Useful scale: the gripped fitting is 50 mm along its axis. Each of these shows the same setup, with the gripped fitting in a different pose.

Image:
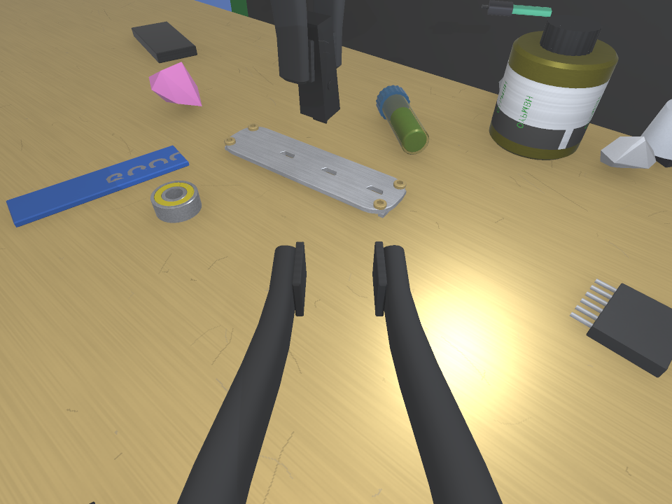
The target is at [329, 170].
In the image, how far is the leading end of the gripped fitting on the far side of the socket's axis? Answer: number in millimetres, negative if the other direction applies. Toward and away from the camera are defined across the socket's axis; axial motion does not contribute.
3.4

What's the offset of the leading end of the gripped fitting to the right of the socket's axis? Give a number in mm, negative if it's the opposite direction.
-4.2
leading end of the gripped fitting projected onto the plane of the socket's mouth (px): [322, 167]
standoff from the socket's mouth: 29.0 mm

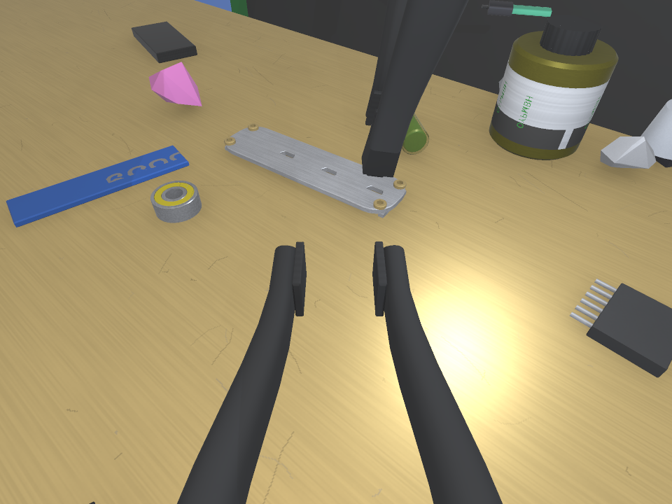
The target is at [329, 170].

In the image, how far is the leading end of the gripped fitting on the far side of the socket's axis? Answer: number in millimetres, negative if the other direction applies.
-15.0

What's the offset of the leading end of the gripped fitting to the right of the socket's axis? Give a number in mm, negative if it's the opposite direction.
24.5
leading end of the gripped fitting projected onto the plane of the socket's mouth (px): [373, 188]
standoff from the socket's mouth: 8.7 mm

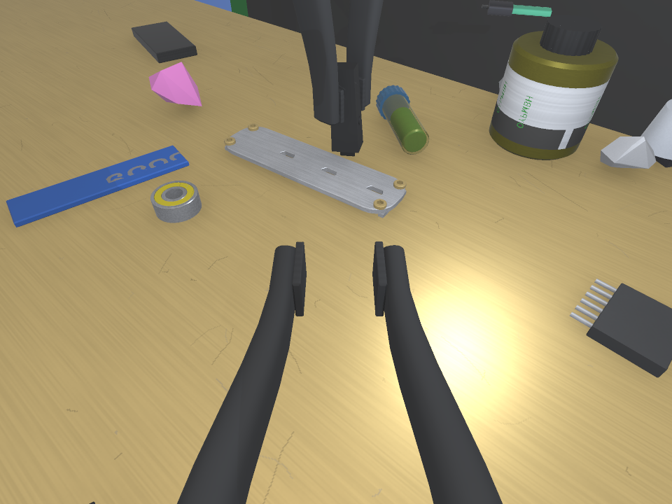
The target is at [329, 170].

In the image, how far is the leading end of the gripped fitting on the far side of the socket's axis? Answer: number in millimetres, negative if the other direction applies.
14.5

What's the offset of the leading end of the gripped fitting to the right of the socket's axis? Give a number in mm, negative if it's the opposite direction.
10.4
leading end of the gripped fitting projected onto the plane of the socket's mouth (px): [347, 156]
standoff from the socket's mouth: 1.4 mm

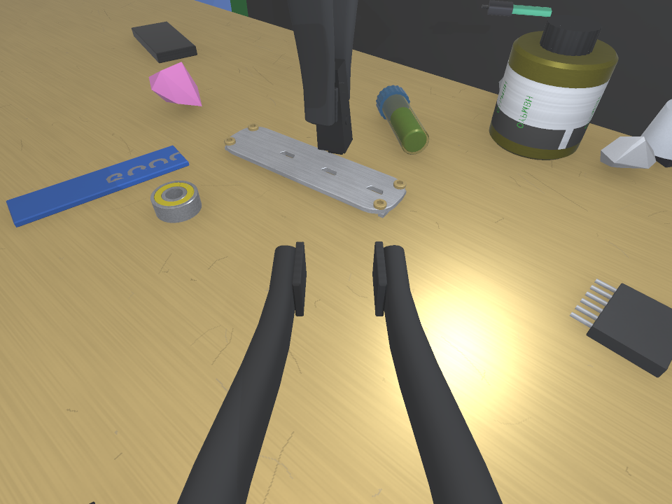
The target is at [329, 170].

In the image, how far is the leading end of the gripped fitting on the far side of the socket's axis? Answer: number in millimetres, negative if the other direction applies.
4.9

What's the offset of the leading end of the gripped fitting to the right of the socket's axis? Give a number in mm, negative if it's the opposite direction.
3.6
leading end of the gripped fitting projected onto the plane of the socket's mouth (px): [336, 166]
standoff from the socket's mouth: 8.9 mm

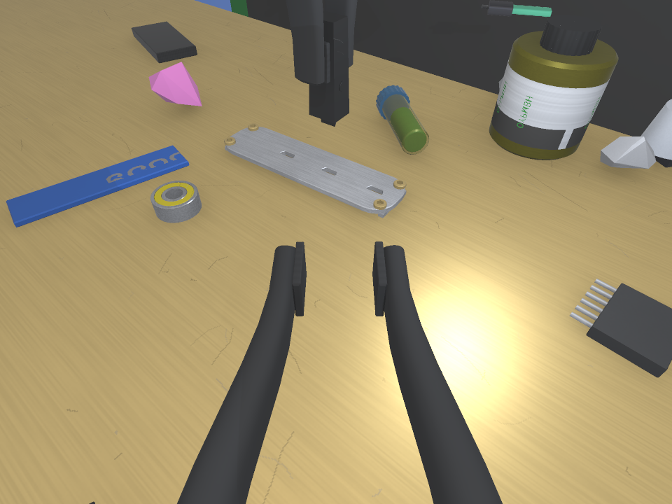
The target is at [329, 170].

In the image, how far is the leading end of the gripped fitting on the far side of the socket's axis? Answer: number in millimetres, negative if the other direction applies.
0.0

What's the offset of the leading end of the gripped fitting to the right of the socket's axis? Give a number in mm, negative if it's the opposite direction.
0.0
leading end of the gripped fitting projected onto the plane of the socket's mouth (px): [329, 170]
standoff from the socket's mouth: 29.1 mm
